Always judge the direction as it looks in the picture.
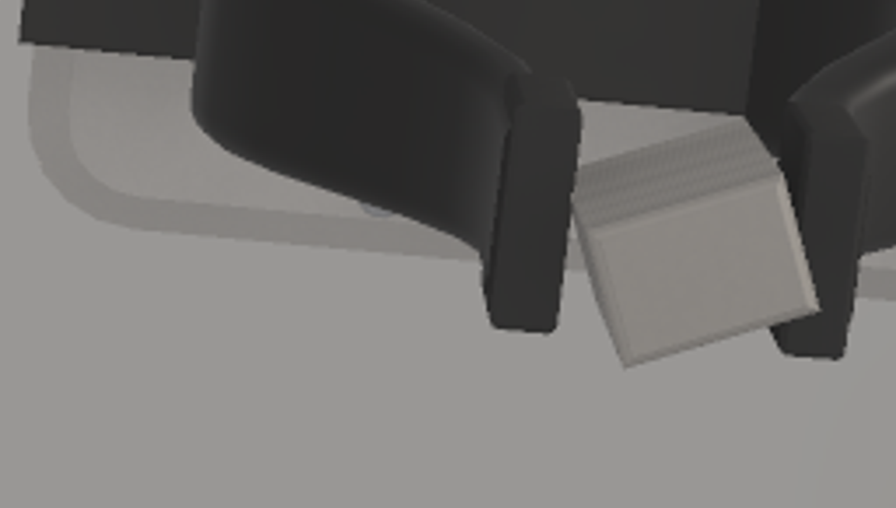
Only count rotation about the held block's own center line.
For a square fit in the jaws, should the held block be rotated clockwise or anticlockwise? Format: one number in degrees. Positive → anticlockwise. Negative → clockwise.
-22

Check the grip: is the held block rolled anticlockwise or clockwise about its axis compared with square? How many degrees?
anticlockwise, 22 deg
